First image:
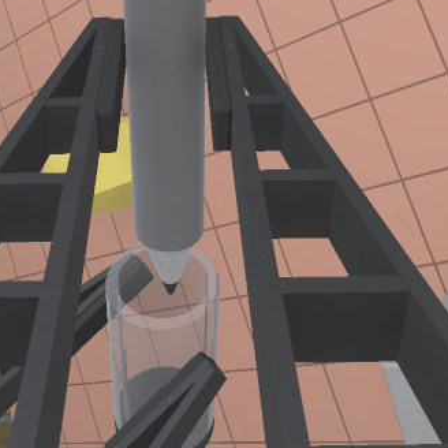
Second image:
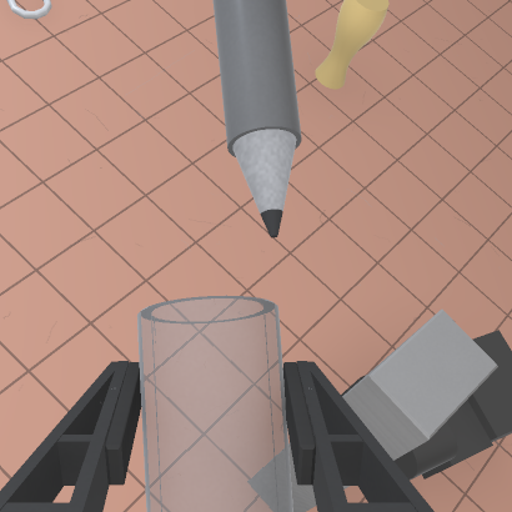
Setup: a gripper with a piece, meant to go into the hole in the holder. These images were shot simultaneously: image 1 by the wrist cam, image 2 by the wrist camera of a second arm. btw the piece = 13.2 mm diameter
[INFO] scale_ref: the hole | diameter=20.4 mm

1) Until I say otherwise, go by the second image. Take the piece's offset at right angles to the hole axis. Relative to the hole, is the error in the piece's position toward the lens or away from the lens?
Toward the lens
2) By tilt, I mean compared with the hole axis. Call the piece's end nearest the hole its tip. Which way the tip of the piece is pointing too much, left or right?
It points too much to the right.
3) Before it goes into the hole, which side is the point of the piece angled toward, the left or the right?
It's angled toward the right.
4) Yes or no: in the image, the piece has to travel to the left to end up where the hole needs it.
Yes
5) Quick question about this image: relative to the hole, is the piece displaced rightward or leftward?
It's displaced rightward.
